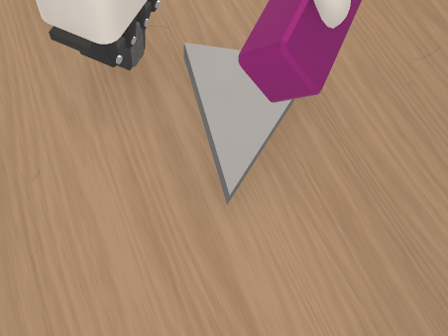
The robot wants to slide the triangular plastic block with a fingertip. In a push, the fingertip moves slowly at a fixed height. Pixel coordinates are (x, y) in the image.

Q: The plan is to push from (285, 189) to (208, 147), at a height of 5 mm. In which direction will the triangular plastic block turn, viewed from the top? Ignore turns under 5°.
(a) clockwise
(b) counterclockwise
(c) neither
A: a
